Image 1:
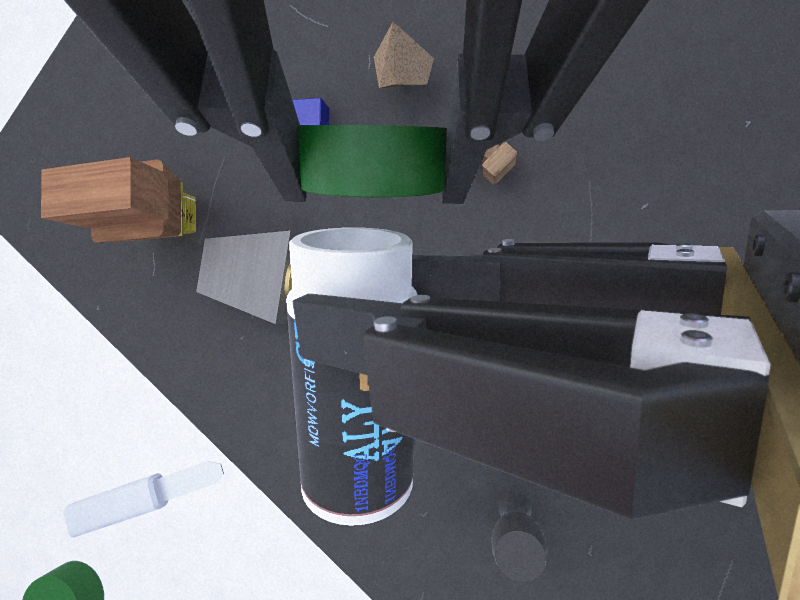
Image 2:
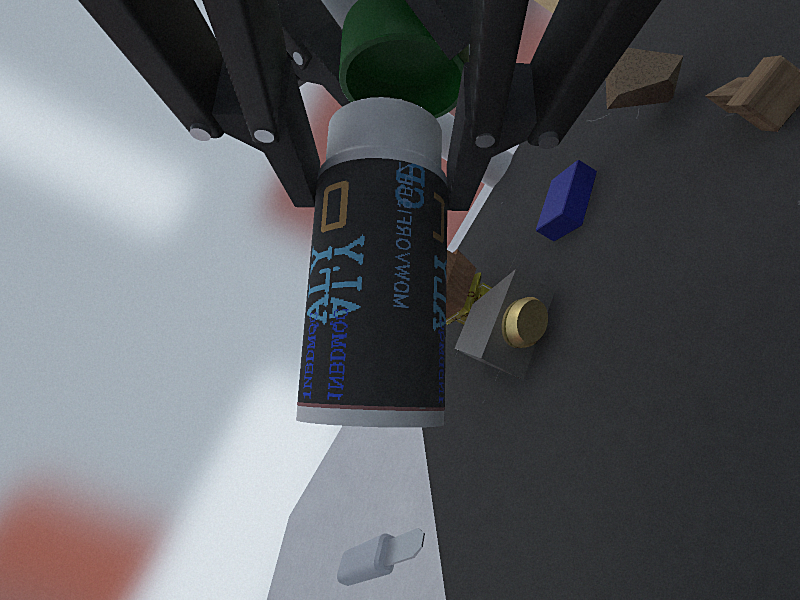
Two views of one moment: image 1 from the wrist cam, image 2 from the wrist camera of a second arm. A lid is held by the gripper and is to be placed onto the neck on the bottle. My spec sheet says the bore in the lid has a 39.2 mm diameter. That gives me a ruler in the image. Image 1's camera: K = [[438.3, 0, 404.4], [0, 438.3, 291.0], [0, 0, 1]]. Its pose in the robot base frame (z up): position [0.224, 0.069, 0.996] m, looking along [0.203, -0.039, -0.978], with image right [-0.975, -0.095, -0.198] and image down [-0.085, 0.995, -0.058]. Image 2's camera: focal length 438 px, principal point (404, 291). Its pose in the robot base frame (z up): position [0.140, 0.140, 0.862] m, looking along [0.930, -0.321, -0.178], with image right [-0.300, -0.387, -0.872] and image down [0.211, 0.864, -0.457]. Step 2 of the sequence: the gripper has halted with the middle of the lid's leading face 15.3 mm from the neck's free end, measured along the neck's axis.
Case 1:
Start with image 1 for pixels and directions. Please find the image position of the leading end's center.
(373, 188)
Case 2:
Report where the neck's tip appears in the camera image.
(351, 238)
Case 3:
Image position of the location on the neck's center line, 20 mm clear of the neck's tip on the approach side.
(349, 173)
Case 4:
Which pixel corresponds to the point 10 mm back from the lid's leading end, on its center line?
(373, 154)
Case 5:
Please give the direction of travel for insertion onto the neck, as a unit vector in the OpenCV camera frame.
[-0.01, 0.94, 0.33]
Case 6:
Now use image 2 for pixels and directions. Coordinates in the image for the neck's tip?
(385, 133)
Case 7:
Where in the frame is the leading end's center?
(403, 85)
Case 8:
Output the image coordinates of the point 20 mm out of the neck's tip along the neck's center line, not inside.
(388, 82)
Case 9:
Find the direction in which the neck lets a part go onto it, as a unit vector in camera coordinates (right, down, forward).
[-0.04, 0.97, -0.23]
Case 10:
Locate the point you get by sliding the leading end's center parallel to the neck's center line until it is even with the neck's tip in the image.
(402, 125)
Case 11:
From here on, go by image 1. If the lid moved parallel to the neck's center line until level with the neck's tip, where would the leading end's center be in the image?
(374, 237)
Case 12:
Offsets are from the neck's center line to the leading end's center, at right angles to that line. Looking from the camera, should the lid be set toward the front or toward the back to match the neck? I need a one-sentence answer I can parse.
It should be set toward the front.
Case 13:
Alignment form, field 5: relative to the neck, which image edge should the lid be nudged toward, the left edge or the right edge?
Left edge
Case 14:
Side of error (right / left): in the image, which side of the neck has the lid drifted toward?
Right
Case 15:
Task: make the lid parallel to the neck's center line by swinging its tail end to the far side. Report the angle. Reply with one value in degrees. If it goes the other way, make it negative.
0
